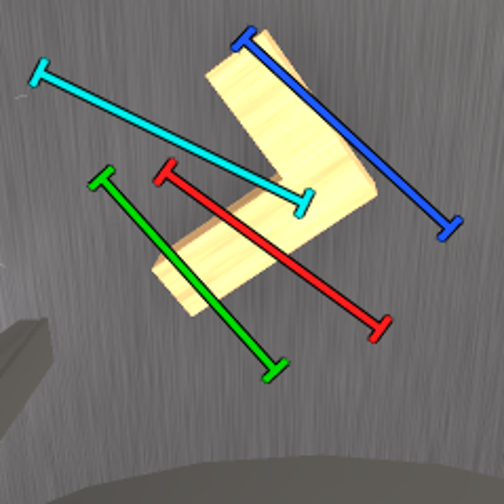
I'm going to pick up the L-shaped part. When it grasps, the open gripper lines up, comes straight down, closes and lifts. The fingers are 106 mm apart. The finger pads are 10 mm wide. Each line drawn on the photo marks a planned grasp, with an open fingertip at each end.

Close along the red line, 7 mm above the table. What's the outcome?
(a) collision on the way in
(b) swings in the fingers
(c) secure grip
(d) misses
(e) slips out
c
